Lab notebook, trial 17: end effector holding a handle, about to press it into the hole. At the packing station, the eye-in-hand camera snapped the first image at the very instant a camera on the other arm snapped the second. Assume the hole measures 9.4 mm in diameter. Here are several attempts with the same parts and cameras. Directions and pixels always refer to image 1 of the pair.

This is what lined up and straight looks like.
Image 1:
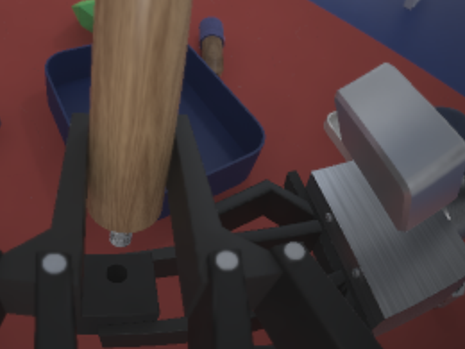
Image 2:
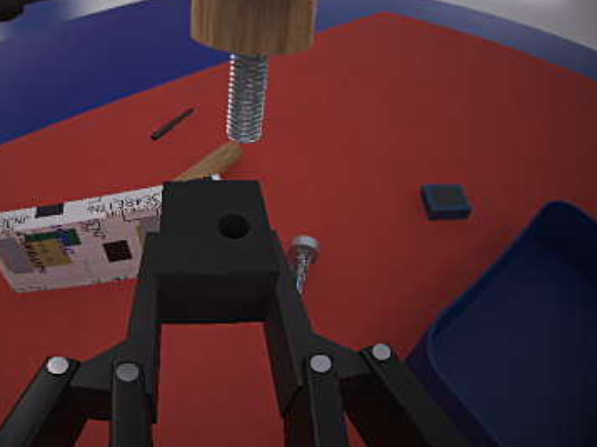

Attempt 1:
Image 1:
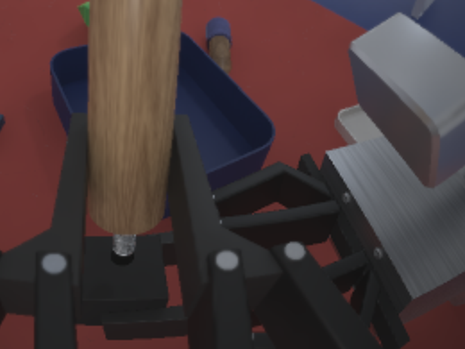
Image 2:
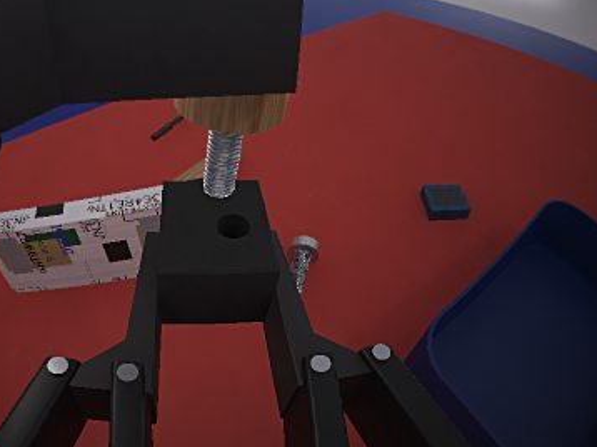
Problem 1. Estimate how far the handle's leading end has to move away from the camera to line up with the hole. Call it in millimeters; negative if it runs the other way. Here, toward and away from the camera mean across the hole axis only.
4.9
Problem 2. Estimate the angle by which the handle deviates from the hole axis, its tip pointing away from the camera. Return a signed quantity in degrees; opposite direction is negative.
-3.3
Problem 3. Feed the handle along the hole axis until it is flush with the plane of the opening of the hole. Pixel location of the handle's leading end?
[122, 266]
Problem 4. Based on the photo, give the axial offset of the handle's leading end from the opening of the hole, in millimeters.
13.5

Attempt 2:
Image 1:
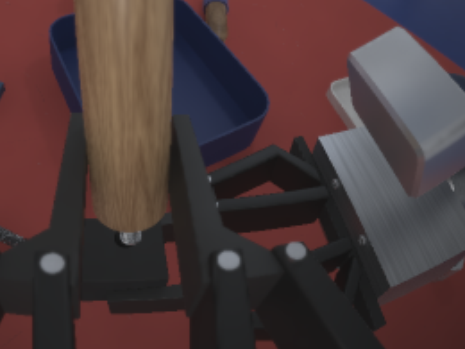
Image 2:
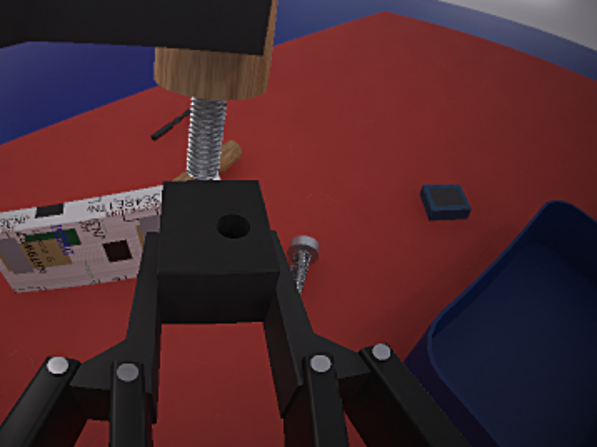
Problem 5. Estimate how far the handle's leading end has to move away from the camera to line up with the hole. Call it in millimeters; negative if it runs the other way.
8.9
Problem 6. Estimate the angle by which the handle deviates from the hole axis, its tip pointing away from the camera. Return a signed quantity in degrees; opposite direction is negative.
-2.3
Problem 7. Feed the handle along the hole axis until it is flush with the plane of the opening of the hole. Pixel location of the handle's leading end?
[127, 257]
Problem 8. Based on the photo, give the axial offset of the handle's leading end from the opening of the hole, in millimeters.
19.1

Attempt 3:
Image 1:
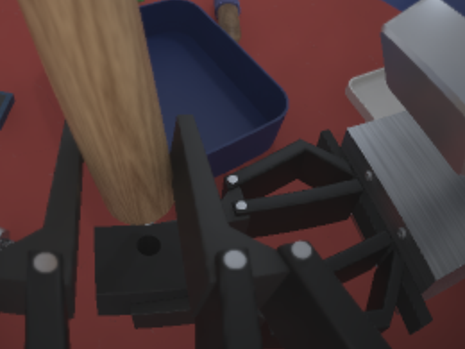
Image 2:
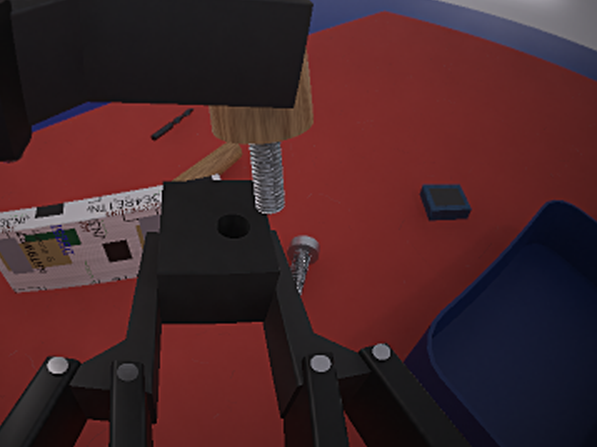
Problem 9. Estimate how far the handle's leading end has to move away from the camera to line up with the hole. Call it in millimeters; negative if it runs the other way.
-9.1
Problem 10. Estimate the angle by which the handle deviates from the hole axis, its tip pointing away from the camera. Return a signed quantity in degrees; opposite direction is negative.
12.2
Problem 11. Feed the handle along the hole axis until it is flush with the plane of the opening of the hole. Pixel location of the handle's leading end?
[146, 225]
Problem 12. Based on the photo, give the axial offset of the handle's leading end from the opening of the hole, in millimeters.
7.2

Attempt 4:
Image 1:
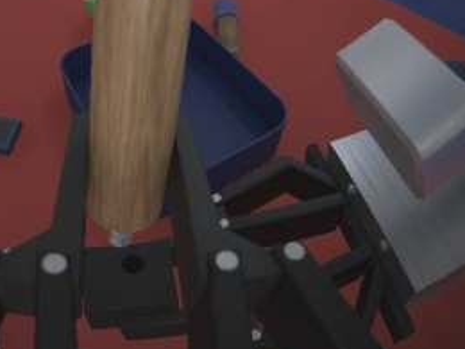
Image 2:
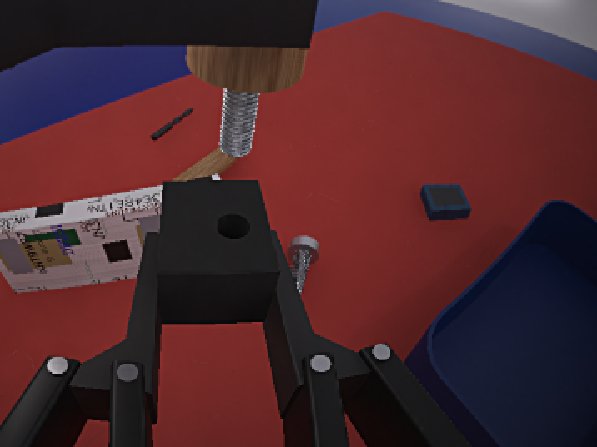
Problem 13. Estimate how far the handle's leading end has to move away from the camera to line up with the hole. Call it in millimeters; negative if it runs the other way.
0.9
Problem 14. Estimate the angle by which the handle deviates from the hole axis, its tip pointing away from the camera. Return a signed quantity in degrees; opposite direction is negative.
-0.2
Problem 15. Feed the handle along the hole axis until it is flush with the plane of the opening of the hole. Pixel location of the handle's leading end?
[124, 266]
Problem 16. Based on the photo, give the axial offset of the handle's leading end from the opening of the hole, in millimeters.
23.8
